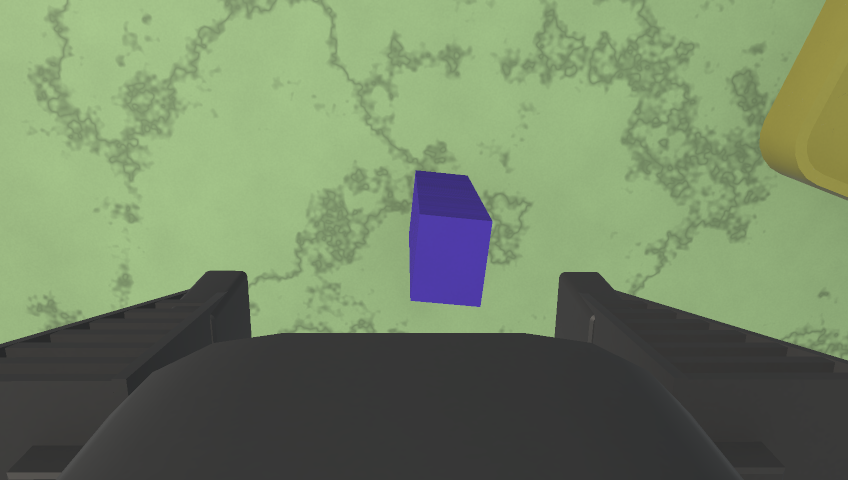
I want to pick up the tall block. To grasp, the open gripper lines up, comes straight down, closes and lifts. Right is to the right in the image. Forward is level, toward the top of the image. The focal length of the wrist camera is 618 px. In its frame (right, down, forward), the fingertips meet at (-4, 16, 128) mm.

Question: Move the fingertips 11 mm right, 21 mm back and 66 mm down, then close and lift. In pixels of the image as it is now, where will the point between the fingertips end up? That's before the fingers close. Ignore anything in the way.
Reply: (439, 295)

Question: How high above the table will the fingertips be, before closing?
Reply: 41 mm

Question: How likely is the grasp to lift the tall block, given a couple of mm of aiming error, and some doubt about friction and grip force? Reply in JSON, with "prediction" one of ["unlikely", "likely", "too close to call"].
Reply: {"prediction": "too close to call"}

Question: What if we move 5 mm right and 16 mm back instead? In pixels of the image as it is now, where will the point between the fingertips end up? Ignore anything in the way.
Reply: (430, 387)

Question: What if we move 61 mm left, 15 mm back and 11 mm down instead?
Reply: (138, 363)

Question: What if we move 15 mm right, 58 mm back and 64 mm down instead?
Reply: (451, 399)

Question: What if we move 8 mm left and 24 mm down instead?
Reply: (370, 277)

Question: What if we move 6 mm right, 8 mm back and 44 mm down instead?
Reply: (427, 281)

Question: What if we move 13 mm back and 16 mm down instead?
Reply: (404, 343)

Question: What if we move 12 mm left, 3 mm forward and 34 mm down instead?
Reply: (359, 253)
